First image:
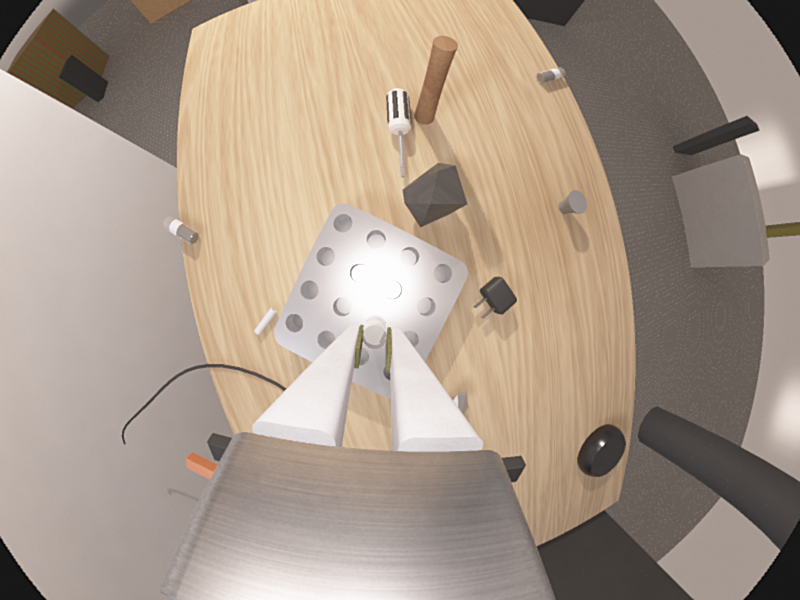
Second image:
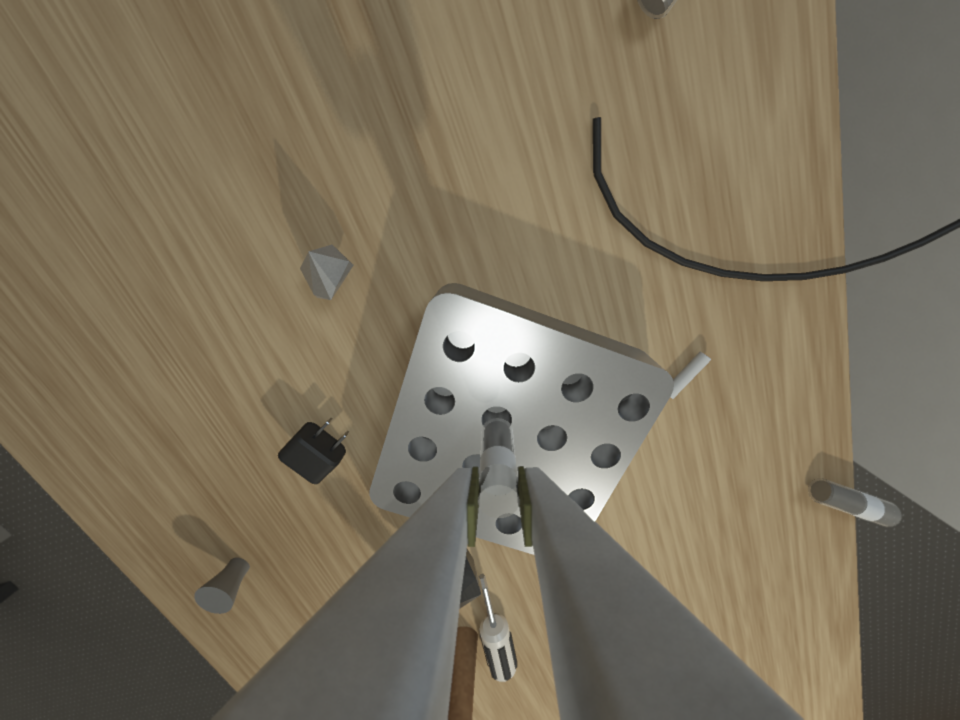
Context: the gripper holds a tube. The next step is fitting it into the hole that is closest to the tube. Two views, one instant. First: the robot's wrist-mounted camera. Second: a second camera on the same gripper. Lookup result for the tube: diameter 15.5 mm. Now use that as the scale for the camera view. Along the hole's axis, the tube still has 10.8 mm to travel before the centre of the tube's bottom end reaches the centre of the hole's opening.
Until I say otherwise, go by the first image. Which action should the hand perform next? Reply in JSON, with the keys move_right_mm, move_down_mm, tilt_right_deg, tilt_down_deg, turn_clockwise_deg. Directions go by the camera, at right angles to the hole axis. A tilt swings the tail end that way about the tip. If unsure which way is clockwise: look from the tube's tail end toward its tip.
{"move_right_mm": 0.2, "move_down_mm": -0.1, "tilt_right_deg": 0, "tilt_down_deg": 0, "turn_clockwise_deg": 0}
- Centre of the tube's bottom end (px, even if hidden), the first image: (375, 325)
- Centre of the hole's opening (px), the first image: (376, 323)
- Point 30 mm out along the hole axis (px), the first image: (375, 329)
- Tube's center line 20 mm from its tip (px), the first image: (375, 329)
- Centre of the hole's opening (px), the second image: (496, 419)
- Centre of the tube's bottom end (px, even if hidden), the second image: (497, 430)
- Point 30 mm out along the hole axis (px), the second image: (497, 453)
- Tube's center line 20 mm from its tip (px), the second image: (497, 454)
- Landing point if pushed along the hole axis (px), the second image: (497, 419)
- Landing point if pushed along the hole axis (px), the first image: (375, 323)
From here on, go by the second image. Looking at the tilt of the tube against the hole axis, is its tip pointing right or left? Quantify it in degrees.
0°
